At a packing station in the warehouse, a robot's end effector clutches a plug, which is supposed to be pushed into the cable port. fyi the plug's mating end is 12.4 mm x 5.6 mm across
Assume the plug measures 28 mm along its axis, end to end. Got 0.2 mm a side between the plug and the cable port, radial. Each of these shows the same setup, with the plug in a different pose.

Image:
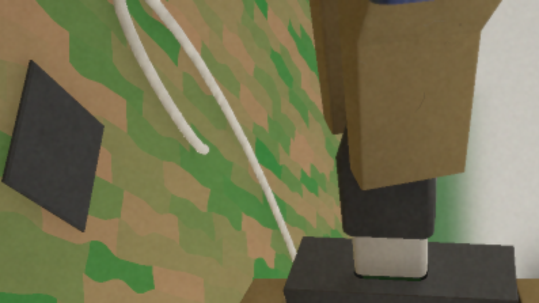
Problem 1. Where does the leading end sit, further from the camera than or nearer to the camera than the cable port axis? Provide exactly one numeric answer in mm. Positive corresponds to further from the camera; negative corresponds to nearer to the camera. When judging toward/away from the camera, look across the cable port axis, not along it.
0.0
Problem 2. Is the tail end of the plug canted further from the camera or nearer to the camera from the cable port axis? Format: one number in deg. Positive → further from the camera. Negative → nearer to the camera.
1
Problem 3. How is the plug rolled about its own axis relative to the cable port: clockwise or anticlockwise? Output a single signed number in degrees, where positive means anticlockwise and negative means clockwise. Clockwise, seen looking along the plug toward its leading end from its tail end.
0
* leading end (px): (391, 267)

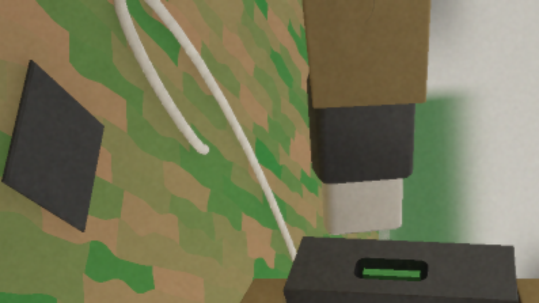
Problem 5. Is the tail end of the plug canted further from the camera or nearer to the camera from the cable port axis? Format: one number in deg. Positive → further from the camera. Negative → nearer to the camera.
11
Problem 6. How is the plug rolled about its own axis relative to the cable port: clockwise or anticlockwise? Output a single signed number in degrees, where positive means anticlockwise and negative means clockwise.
23
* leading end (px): (362, 225)

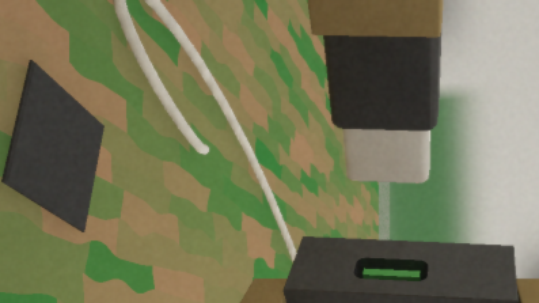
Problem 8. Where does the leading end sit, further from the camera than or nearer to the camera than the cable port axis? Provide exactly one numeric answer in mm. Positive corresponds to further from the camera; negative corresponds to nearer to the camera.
0.0
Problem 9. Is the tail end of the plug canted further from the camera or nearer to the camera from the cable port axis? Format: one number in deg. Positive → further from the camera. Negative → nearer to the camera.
0
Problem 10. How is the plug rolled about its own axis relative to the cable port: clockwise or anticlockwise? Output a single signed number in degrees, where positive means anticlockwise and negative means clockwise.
0
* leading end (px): (388, 173)

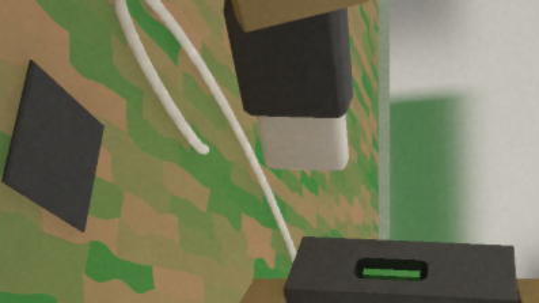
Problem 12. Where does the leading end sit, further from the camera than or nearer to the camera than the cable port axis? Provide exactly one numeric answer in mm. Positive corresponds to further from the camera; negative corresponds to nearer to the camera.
3.0
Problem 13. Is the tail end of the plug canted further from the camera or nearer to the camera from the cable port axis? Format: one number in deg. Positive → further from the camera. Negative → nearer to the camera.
0
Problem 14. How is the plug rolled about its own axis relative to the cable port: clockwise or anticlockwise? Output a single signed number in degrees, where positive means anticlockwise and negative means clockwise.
0
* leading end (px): (307, 161)
